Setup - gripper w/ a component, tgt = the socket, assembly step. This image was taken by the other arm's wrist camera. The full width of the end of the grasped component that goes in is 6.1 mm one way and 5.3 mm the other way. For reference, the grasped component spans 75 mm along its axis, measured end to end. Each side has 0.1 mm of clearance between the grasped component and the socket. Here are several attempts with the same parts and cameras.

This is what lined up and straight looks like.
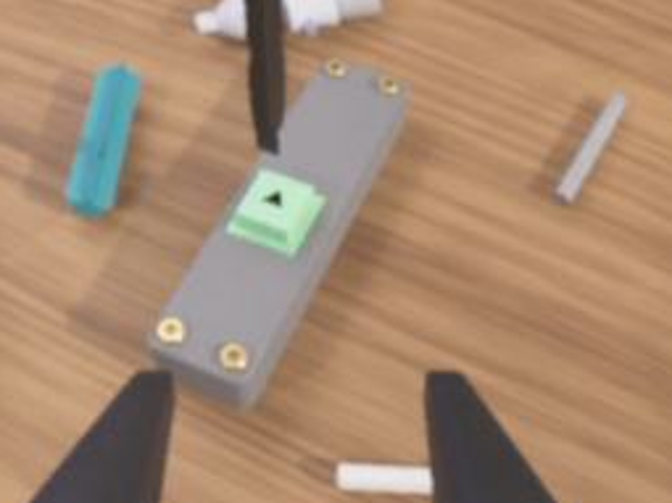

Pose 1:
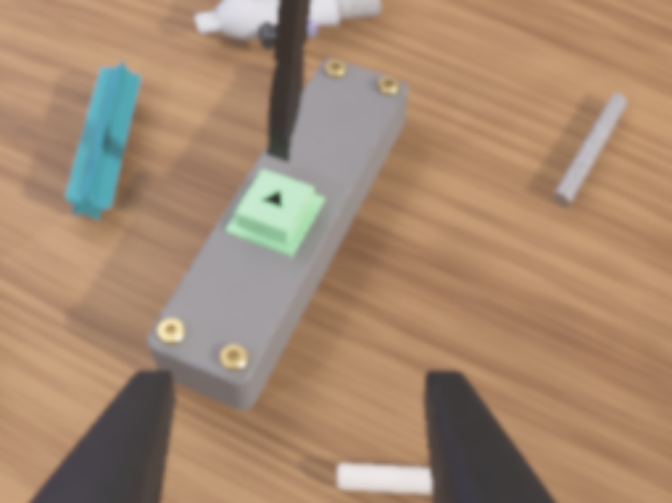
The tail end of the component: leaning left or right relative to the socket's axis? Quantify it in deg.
5° right

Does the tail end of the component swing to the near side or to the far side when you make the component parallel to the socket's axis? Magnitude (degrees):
2° to the far side

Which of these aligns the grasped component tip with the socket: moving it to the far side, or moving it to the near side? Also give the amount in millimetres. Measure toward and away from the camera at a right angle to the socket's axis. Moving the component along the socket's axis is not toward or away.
4.0 mm to the near side
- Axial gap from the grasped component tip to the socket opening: 12.7 mm

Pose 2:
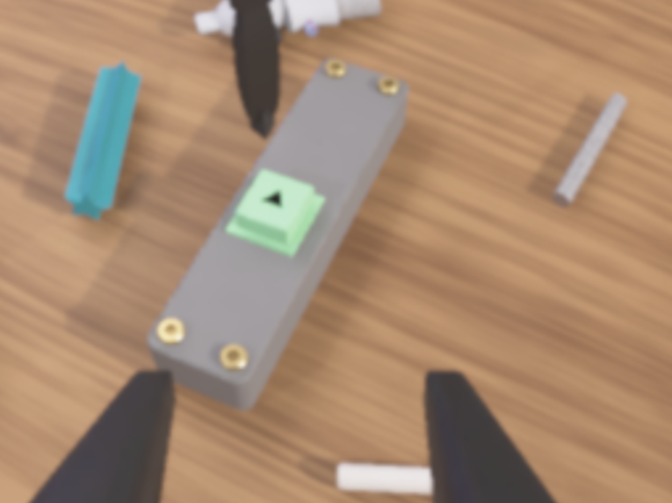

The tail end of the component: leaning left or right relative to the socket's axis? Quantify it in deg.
1° left

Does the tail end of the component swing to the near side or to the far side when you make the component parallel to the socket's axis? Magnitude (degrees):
6° to the near side

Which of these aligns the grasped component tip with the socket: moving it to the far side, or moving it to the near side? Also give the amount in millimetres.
0.3 mm to the far side
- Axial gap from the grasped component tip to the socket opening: 26.2 mm

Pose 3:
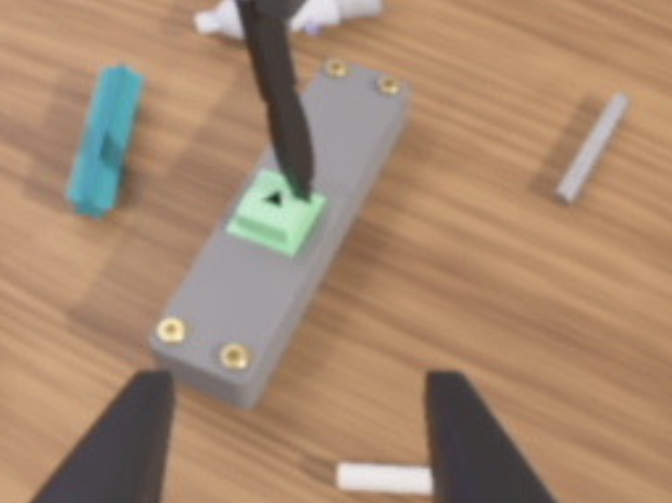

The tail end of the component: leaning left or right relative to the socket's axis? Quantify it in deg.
9° left

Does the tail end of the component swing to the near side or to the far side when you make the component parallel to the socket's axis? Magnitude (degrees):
5° to the near side

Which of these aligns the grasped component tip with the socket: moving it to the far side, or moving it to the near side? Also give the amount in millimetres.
1.4 mm to the far side
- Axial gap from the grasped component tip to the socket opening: 2.0 mm

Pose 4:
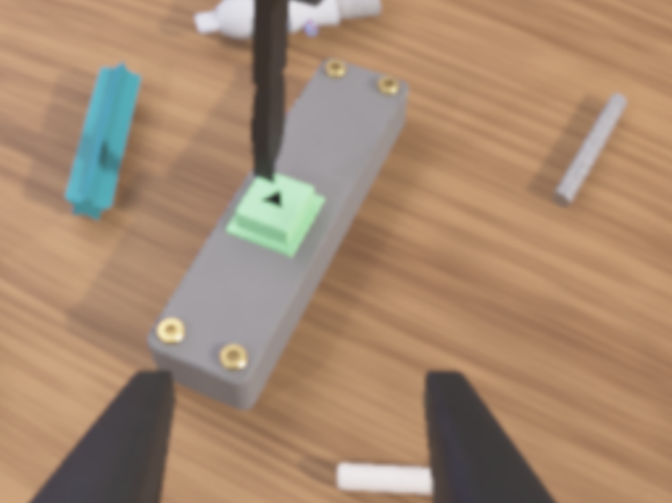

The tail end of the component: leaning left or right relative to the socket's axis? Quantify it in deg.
3° right

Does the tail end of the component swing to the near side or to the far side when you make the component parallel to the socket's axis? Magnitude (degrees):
2° to the far side

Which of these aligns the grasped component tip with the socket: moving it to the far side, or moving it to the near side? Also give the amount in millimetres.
1.1 mm to the near side
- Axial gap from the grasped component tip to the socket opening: 8.2 mm
